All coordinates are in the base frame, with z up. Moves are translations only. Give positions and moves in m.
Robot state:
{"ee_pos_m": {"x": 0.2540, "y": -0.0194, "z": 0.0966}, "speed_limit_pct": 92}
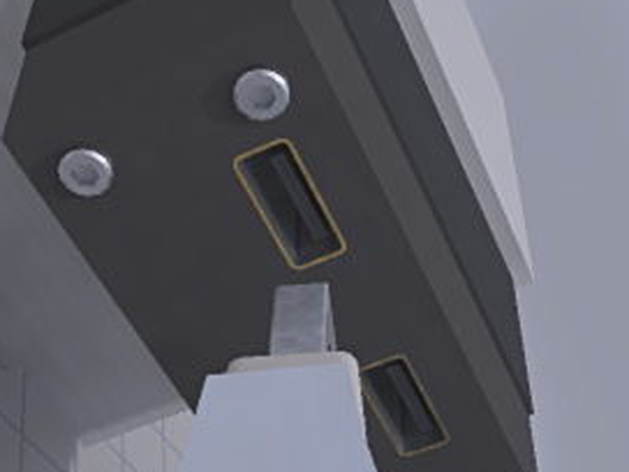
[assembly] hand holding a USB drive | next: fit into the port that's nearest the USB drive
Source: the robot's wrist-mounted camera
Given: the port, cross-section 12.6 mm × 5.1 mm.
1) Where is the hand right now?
{"x": 0.2540, "y": -0.0194, "z": 0.0966}
